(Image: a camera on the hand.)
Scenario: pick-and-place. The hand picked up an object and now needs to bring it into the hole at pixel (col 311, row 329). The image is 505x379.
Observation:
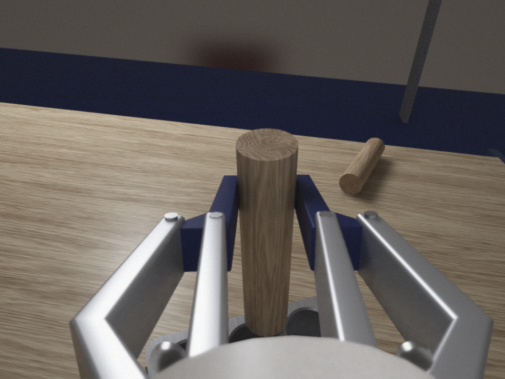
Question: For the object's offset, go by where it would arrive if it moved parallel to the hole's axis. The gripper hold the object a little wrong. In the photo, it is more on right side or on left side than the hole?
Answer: Left side

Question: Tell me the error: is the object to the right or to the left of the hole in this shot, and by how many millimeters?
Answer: To the left, 29.8 millimeters

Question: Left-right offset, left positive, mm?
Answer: 29.8 mm

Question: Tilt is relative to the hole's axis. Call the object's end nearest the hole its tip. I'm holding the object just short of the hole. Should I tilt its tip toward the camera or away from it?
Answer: Toward the camera.

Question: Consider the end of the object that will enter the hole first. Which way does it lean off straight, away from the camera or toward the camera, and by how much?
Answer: Away from the camera, 2°

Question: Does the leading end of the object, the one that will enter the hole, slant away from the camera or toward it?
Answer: away

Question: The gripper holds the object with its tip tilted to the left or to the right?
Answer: The tip is tilted to the right.
